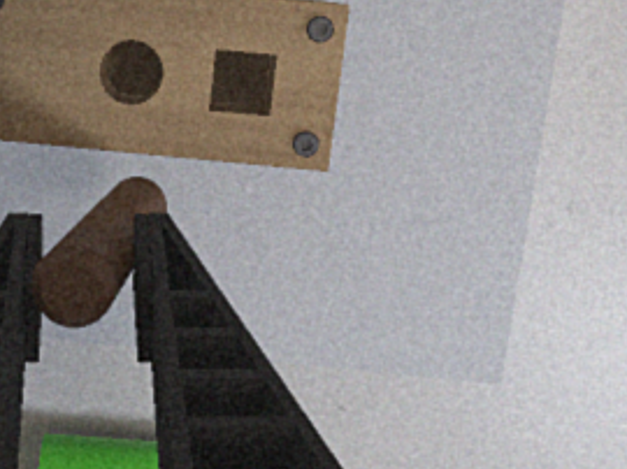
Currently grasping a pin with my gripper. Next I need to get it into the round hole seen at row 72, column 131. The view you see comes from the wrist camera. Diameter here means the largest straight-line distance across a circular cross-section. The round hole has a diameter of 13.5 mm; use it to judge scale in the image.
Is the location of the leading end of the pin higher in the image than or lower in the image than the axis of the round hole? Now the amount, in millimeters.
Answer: lower, 27 mm

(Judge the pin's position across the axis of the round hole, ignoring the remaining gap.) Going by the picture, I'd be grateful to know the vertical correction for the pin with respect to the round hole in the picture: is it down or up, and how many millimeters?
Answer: Up, 27 mm

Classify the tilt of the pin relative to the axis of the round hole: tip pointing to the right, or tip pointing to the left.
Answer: right

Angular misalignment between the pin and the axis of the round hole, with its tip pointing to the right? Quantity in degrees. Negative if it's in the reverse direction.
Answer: 5

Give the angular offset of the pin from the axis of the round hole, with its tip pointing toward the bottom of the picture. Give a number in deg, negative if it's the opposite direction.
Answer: 1
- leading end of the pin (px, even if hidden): (138, 204)
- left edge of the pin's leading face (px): (117, 204)
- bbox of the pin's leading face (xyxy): [117, 183, 159, 225]
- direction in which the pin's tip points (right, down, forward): [0.15, -0.20, 0.97]

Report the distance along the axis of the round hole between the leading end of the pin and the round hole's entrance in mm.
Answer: Unclear when looking along the axis: roughly 0 to 21 mm. A side view would help.
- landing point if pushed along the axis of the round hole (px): (138, 201)
